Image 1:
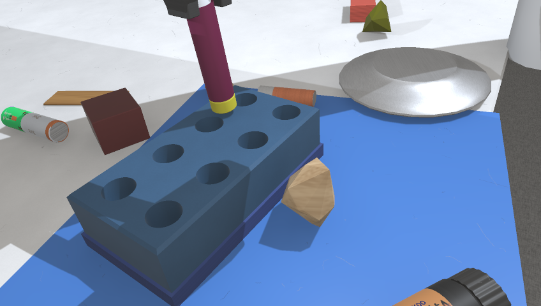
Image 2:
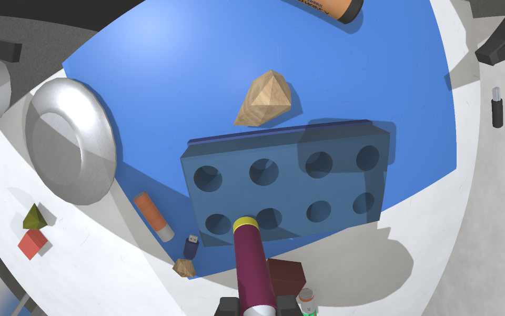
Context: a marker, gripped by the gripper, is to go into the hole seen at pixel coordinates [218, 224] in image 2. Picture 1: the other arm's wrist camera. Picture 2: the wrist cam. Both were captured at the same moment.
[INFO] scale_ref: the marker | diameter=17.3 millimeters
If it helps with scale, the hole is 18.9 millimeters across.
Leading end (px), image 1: (224, 107)
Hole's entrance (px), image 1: (243, 99)
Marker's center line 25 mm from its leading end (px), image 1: (216, 74)
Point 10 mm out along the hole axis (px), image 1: (242, 86)
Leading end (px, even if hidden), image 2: (245, 226)
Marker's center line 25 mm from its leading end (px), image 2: (249, 250)
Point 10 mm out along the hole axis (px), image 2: (216, 233)
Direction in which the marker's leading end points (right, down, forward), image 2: [-0.11, -0.33, 0.94]
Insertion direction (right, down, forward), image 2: [-0.03, -0.34, 0.94]
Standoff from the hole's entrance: 3.8 mm
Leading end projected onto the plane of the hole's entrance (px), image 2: (245, 222)
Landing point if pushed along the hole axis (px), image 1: (225, 111)
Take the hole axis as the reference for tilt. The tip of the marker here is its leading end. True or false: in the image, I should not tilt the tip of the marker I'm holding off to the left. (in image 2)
True
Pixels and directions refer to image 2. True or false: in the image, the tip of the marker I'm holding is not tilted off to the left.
False
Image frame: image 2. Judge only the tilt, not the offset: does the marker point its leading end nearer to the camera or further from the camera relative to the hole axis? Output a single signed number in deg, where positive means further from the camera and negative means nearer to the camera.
1
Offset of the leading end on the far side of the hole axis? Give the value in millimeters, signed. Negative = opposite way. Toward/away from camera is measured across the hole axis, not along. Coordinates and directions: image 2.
-3.6
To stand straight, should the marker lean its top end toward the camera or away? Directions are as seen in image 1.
away
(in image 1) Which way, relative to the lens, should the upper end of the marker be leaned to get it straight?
Away from the lens
